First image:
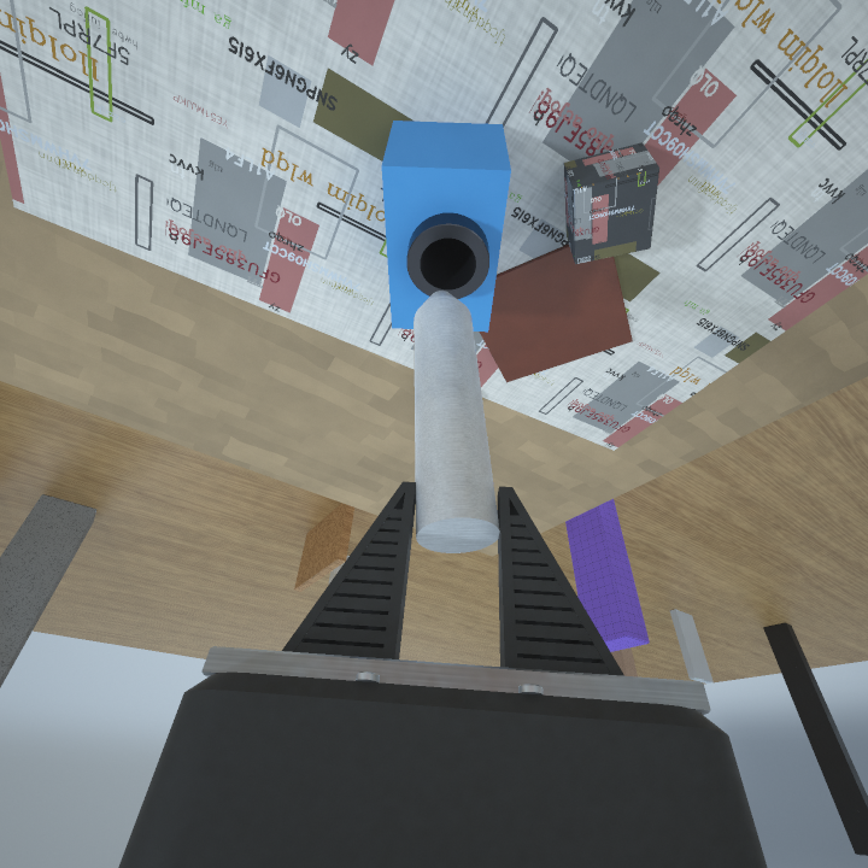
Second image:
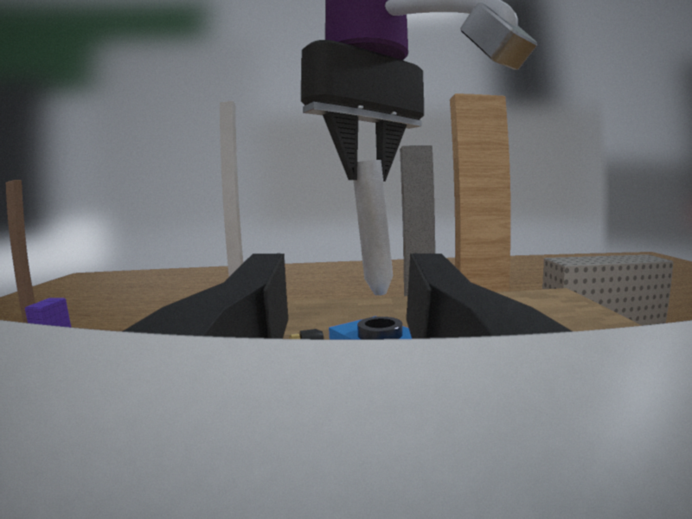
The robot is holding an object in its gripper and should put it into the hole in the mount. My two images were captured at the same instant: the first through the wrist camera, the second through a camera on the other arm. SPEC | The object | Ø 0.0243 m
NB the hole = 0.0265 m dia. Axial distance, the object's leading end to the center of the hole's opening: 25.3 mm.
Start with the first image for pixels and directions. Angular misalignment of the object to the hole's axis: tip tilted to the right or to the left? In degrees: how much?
3.8° left
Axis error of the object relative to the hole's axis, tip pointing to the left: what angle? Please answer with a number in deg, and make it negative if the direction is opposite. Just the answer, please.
3.8
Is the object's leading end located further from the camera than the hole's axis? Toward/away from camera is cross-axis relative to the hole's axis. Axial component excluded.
yes
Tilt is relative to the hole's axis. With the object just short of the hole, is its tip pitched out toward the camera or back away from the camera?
Out toward the camera
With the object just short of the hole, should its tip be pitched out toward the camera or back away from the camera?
Back away from the camera
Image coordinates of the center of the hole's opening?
(448, 265)
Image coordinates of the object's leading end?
(441, 300)
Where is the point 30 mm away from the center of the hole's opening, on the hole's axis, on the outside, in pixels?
(447, 303)
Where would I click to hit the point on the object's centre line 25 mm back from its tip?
(443, 338)
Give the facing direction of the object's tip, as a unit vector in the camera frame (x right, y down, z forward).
[-0.03, -0.80, 0.60]
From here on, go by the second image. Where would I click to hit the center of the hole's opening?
(379, 323)
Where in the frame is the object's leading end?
(380, 293)
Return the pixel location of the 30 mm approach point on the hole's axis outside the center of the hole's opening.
(379, 289)
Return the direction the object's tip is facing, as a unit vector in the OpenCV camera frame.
[0.12, 0.97, 0.19]
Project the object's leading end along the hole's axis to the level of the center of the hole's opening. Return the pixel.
(380, 321)
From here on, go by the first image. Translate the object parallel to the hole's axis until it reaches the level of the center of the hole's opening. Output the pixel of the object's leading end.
(442, 268)
